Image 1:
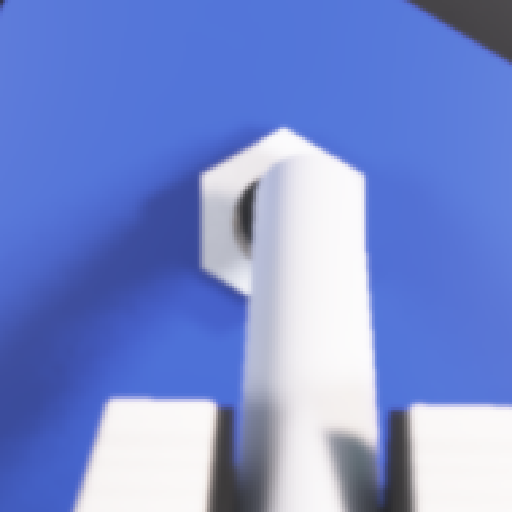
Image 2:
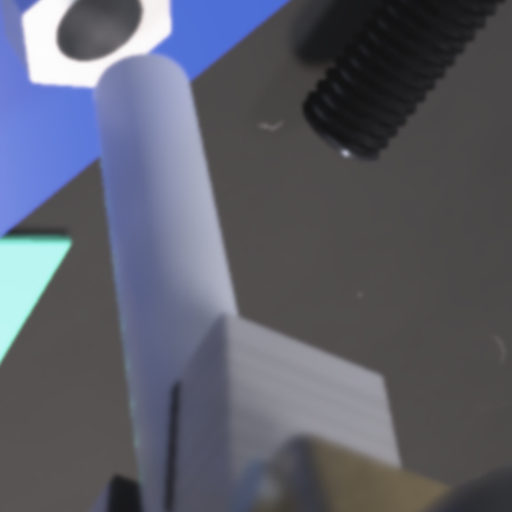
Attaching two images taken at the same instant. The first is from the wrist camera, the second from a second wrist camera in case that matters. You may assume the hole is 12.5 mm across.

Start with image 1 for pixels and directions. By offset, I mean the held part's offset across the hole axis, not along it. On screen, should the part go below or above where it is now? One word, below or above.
below

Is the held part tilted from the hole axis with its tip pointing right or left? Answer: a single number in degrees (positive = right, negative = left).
1

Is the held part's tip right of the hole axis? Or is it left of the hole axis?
Right

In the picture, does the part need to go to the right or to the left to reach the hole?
It needs to go to the left.

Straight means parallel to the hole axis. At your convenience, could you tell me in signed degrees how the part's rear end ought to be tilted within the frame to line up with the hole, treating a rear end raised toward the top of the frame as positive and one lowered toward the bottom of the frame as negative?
+23°

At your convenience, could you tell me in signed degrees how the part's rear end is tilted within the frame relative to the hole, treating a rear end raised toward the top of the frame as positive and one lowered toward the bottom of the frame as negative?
-23°
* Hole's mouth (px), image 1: (283, 222)
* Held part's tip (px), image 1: (308, 200)
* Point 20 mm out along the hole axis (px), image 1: (282, 230)
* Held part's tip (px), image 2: (141, 93)
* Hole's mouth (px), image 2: (99, 24)
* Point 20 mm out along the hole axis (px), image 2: (169, 129)
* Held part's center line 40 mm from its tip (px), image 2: (177, 311)
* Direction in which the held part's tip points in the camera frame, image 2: [-0.15, -0.67, 0.73]
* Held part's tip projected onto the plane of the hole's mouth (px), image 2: (109, 44)
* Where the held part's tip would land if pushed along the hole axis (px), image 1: (307, 197)
